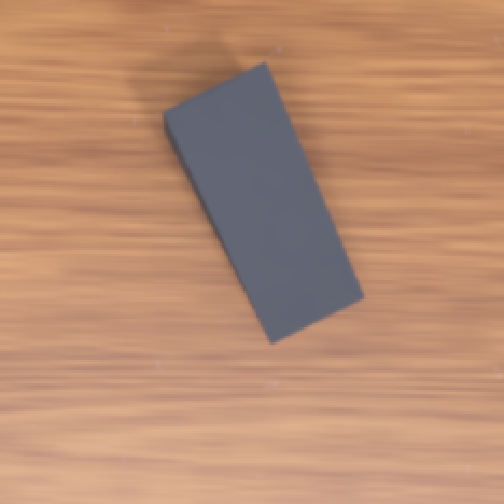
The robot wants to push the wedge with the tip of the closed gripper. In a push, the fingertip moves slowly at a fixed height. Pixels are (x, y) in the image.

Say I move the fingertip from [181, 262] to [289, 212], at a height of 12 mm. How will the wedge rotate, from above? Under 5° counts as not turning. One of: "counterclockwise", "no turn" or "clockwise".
counterclockwise

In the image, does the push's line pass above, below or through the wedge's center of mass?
Below it

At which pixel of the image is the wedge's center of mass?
[250, 178]
